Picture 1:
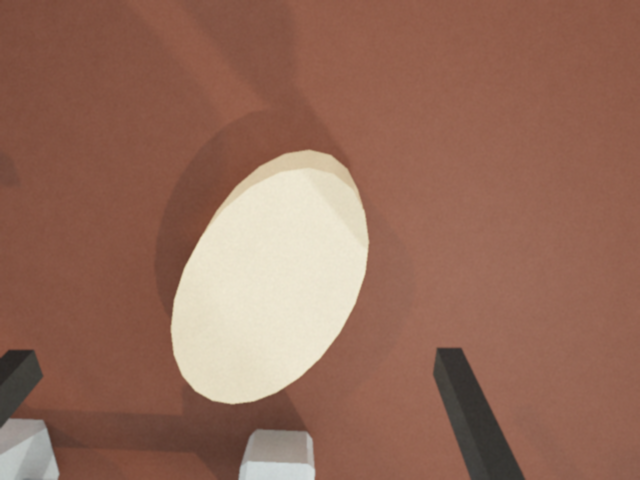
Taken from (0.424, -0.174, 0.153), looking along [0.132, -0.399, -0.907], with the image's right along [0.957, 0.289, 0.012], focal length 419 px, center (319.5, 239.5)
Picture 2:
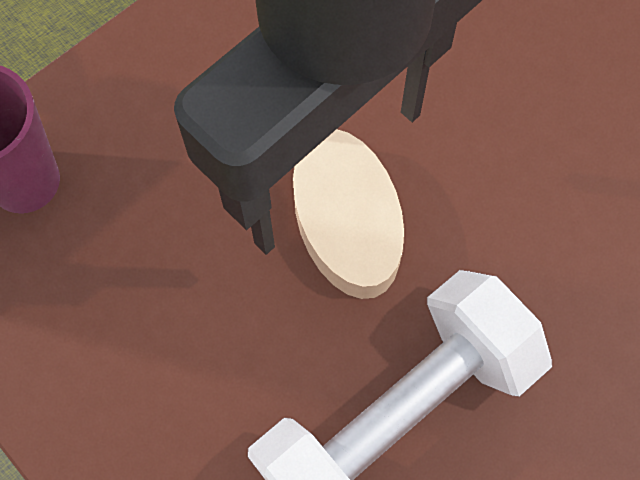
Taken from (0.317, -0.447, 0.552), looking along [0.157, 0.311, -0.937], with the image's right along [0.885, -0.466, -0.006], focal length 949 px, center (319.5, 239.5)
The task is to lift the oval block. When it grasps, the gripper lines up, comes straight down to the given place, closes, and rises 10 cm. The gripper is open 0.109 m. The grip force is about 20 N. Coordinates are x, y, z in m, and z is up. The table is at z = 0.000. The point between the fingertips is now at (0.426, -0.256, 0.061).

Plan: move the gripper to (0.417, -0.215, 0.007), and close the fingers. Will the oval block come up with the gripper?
No.

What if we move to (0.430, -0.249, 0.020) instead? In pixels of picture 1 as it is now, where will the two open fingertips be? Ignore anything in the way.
(119, 269) and (420, 269)

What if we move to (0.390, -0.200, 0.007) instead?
(26, 94) and (358, 95)

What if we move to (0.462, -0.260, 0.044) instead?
(186, 356) and (517, 354)

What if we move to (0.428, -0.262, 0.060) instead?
(47, 374) and (429, 372)
